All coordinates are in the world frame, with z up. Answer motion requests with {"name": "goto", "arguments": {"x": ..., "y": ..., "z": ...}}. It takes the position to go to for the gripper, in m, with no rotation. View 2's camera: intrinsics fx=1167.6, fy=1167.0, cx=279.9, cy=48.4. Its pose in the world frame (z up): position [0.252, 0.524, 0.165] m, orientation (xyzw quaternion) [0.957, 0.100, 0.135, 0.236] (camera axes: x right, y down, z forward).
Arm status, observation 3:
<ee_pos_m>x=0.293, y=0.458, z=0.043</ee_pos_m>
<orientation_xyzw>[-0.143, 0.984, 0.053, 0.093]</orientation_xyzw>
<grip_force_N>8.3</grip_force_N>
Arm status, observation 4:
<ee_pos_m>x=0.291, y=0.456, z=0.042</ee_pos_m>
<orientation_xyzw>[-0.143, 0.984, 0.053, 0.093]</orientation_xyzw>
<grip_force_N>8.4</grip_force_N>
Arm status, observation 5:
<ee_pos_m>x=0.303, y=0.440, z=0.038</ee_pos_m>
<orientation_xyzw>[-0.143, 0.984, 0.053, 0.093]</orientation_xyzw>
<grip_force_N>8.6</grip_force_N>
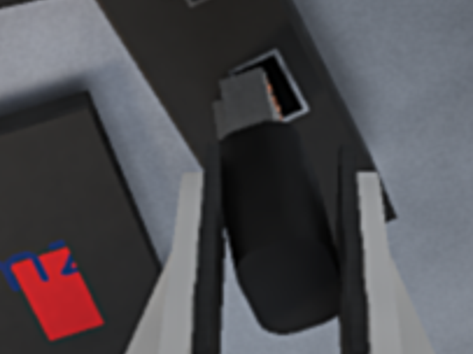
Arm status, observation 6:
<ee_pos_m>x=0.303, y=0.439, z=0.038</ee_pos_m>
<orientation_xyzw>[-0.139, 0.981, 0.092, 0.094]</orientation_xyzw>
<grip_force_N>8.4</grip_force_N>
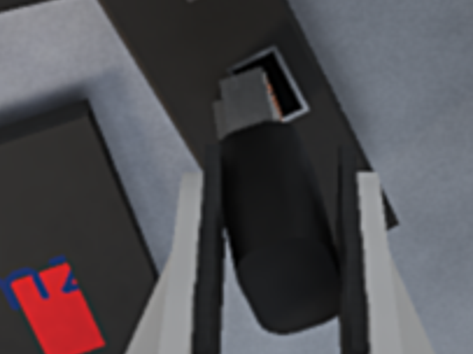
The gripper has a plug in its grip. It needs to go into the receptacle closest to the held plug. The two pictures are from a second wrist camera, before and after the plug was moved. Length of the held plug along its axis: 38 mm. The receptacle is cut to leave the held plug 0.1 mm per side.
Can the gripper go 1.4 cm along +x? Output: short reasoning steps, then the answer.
Now at x=0.303, y=0.439, z=0.038
Move by x=0.014, y=0.000, z=0.000
x: 0.303 + 0.014 = 0.317
y: 0.439 + 0.000 = 0.439
z: 0.038 + 0.000 = 0.038
Final answer: {"name": "goto", "arguments": {"x": 0.317, "y": 0.439, "z": 0.038}}
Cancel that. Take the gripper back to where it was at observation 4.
{"name": "goto", "arguments": {"x": 0.291, "y": 0.456, "z": 0.042}}
